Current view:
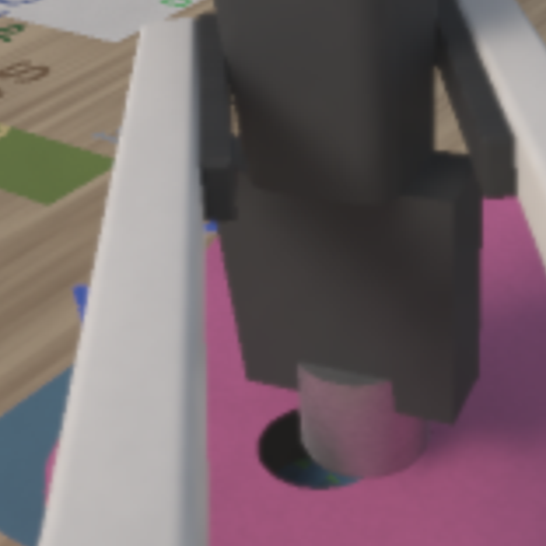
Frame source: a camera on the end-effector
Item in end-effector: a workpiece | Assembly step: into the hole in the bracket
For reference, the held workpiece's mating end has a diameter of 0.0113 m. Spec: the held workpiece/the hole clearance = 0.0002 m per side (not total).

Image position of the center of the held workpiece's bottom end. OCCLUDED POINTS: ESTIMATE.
(366, 437)

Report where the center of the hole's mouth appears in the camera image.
(322, 444)

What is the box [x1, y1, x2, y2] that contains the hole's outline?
[256, 403, 388, 489]

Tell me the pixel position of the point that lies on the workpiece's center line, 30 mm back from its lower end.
(338, 115)

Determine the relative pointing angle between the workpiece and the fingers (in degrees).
94°

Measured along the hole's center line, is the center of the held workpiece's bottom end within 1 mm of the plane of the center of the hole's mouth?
yes

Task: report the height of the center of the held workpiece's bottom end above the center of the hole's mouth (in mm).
0.2 mm

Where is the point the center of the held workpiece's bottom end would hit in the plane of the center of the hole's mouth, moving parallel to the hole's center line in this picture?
(367, 439)
